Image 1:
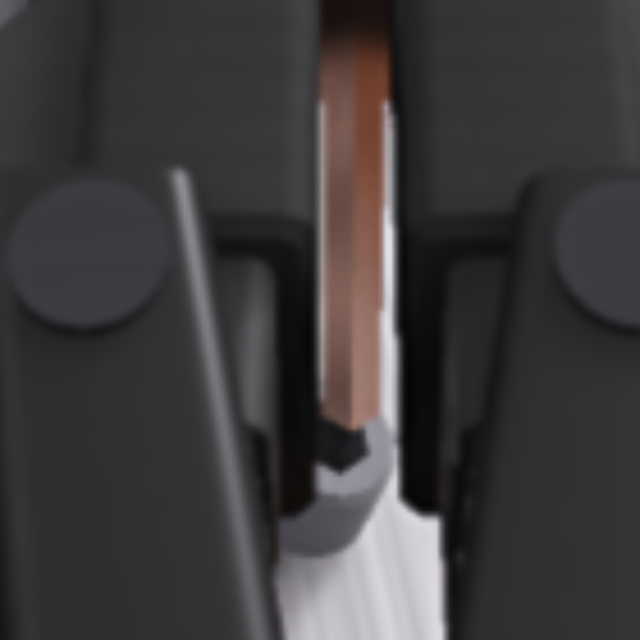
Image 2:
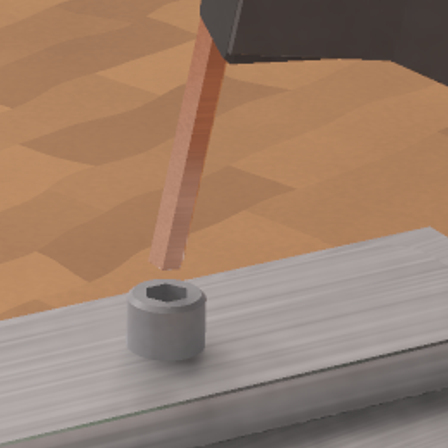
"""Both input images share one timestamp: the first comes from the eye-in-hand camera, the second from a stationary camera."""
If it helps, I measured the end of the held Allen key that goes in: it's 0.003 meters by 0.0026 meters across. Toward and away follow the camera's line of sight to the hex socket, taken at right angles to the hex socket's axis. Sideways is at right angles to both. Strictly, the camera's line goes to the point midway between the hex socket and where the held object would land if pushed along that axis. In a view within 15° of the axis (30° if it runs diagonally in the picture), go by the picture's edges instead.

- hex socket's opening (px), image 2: x=166, y=292
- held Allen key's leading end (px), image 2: x=165, y=261
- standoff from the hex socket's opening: 2.8 mm
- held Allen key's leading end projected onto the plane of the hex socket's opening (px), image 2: x=164, y=292
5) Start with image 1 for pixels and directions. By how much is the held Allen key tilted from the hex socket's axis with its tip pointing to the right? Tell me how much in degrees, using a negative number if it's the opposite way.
13
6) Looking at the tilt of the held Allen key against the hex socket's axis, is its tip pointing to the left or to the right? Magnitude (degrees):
13 deg right
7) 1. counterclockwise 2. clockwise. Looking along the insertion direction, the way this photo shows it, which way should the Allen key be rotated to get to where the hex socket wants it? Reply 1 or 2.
1
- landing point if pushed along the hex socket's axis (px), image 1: x=335, y=434
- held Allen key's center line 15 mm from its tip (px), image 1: x=353, y=214
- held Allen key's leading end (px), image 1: x=351, y=401
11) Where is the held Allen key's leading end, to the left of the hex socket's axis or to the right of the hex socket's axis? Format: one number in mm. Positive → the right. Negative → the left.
0.1
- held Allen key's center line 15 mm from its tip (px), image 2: x=197, y=114
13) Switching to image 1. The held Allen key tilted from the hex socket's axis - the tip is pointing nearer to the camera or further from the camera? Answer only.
further
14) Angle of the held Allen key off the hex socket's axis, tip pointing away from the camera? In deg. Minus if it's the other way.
10
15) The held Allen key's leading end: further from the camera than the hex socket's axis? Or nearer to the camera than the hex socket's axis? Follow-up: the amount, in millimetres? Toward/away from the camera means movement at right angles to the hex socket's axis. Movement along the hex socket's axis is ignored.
0.1 mm further
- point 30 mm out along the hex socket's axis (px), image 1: x=539, y=19
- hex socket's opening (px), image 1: x=332, y=436
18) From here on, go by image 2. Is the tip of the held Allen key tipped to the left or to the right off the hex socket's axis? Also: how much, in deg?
9 deg left
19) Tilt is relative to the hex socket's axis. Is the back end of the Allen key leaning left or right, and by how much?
Right, 9°
